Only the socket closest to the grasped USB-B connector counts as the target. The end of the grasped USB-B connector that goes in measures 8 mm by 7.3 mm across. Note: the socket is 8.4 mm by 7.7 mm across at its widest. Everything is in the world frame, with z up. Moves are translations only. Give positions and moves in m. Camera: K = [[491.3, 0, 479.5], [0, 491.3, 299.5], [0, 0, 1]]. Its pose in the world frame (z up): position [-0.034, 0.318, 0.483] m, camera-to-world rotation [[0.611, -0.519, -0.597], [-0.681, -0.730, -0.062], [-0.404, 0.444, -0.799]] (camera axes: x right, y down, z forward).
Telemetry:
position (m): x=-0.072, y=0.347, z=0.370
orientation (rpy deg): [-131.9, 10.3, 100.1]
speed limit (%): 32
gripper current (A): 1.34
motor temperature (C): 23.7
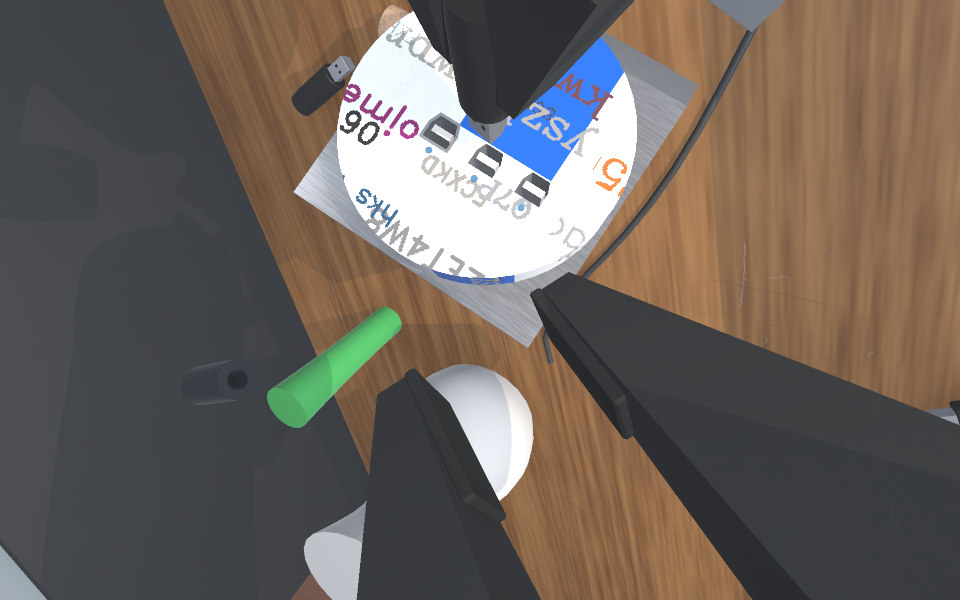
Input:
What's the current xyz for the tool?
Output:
x=-0.072, y=0.347, z=0.370
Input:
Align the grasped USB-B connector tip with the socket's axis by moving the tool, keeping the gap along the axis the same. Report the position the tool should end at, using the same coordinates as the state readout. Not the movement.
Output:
x=-0.075, y=0.344, z=0.373
